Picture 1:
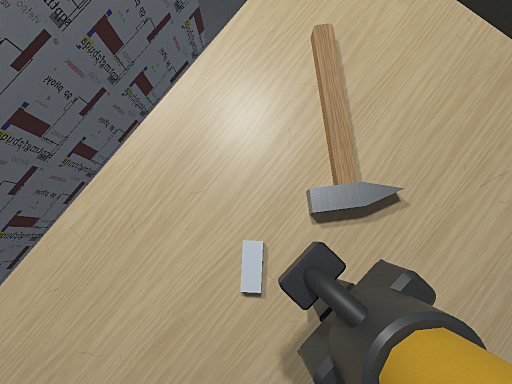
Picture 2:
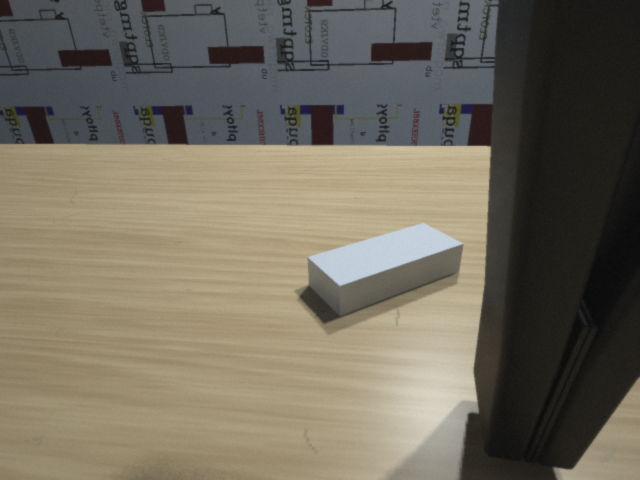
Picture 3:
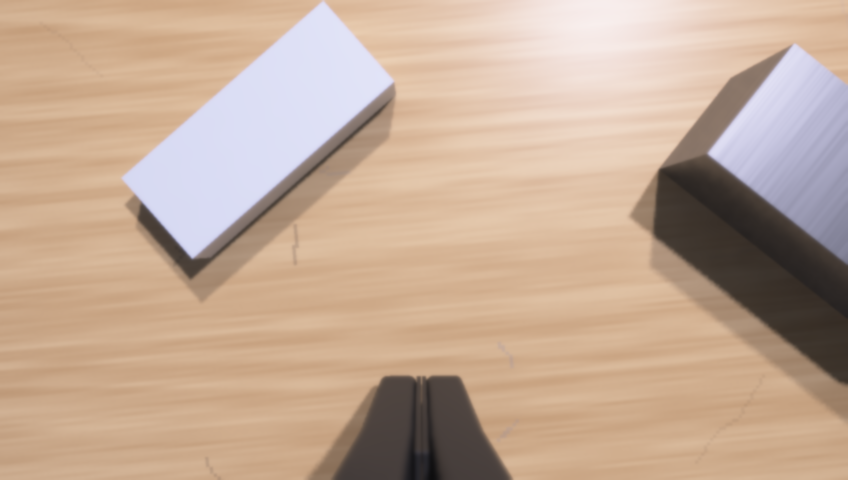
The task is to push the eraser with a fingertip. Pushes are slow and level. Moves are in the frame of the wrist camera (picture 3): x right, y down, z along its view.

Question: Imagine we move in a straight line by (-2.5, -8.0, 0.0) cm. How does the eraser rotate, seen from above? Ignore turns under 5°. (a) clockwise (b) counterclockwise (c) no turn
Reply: b
